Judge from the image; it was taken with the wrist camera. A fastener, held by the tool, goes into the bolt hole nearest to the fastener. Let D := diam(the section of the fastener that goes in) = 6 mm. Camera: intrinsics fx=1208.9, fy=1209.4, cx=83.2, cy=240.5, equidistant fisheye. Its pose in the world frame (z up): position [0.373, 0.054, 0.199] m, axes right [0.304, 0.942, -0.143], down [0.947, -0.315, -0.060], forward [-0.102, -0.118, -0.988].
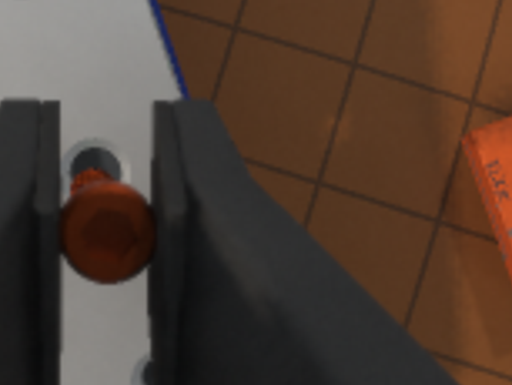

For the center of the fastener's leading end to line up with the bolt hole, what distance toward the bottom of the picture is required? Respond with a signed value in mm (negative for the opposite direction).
0
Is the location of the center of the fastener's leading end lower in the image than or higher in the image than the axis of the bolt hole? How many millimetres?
0 mm
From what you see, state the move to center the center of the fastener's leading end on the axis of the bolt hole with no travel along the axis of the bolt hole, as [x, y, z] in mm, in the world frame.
[-0.8, -1.0, 0.2]
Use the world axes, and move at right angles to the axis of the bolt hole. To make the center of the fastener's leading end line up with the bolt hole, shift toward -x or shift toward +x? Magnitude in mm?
-x, 1 mm
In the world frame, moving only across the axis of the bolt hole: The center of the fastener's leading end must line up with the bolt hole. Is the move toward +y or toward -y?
-y
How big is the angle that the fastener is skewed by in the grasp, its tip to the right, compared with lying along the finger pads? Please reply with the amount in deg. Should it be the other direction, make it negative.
-2
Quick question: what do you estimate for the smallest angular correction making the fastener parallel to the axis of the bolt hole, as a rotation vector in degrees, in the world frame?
[6, -2, -1]
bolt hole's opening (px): [94, 174]
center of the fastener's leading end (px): [93, 192]
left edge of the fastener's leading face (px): [69, 192]
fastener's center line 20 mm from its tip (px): [101, 213]
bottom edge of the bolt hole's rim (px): [94, 200]
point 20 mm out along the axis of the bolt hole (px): [83, 189]
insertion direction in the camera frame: [0.07, -0.14, 0.99]
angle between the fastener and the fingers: 22 degrees
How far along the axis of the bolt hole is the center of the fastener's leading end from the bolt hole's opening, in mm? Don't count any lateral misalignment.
Hard to tell when looking along the axis: about 16 to 34 mm. A side view would settle it.
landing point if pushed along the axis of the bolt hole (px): [103, 177]
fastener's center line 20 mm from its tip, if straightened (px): [81, 212]
